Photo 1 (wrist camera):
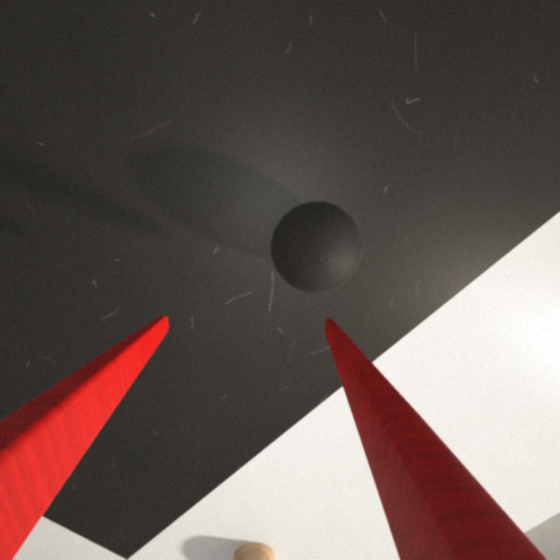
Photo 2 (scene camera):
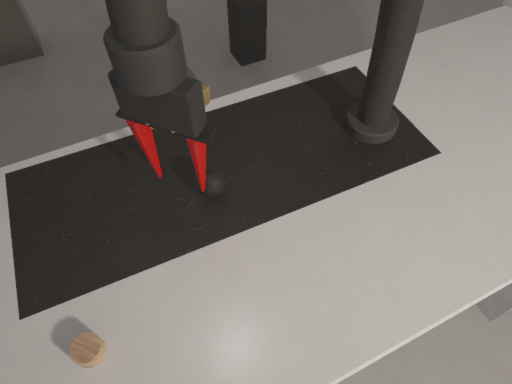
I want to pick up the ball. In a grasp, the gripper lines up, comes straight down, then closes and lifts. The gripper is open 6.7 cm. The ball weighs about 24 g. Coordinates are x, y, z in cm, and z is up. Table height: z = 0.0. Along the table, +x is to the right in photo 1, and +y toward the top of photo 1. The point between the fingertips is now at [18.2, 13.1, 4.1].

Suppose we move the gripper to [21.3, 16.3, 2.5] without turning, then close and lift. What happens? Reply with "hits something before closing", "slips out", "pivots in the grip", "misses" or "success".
success

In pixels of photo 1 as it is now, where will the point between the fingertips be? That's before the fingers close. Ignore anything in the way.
[315, 244]

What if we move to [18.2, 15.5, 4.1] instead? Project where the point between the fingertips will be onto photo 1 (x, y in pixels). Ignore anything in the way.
[245, 270]
